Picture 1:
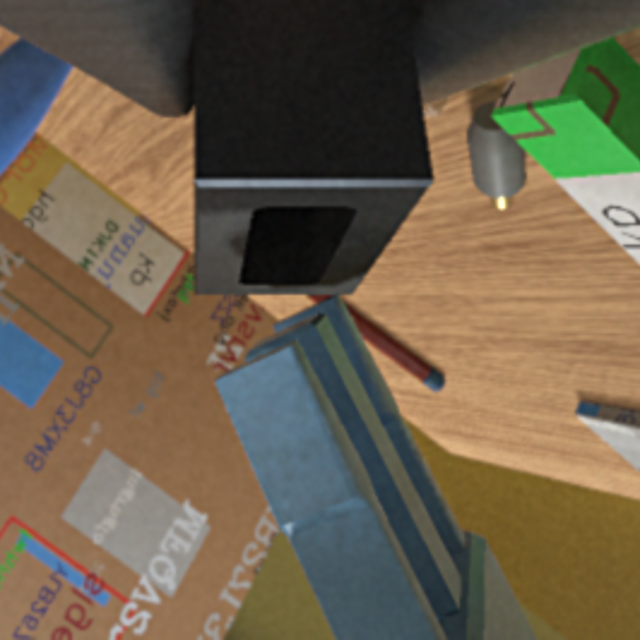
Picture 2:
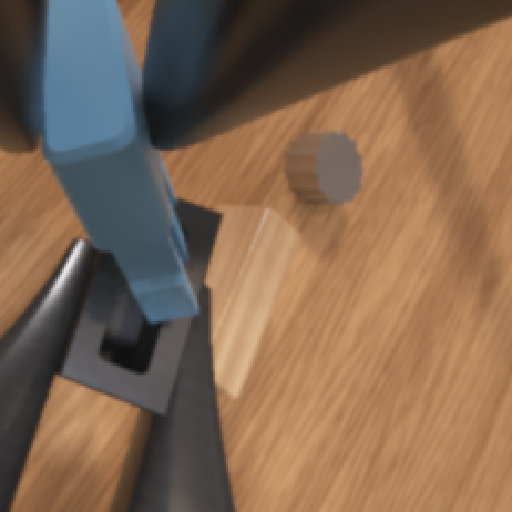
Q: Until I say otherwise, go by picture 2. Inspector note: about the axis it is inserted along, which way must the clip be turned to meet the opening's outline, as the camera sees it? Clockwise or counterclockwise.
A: clockwise
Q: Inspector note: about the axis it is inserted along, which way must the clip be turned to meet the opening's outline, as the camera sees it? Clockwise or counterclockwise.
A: clockwise
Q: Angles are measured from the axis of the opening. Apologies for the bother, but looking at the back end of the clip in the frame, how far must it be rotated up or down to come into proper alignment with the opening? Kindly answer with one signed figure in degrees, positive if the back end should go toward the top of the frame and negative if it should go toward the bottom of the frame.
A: -21.8°
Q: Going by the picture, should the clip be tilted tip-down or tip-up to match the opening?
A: tip-up
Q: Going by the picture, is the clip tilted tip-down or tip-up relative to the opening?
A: tip-down
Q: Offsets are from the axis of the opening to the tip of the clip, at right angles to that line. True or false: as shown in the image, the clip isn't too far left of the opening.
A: True
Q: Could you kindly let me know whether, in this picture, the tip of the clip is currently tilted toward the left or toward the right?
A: The tip is tilted toward the right.
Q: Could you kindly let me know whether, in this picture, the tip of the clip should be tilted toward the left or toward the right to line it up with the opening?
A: The tip should be tilted toward the left.
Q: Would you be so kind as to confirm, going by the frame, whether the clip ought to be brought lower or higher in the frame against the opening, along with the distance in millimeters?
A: Lower, 5 mm
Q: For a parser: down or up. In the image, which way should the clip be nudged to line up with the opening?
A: down
